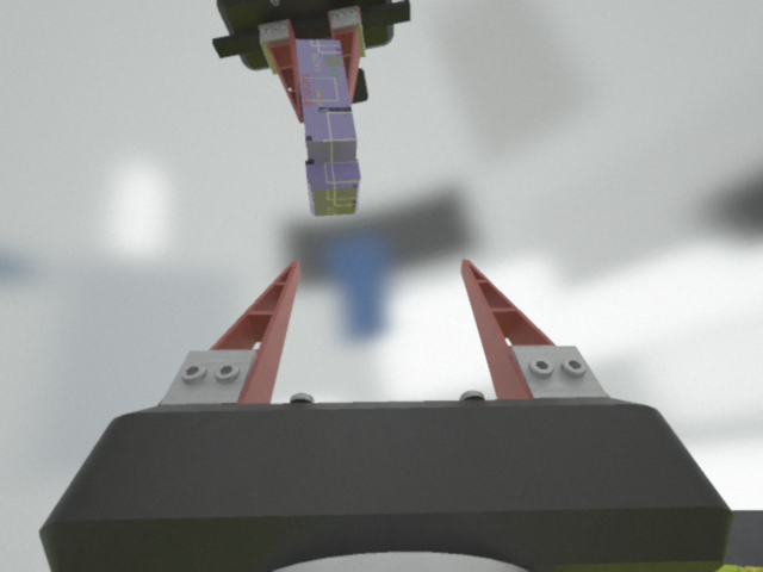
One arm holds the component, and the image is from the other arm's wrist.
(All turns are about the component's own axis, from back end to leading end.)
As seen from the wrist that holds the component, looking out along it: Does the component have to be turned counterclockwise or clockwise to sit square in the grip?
clockwise

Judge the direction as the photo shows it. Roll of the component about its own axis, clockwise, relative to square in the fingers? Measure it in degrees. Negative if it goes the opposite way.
12

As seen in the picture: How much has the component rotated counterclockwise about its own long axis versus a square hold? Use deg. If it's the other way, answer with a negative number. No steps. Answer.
-12

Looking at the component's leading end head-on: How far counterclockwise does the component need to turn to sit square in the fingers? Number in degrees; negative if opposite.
12
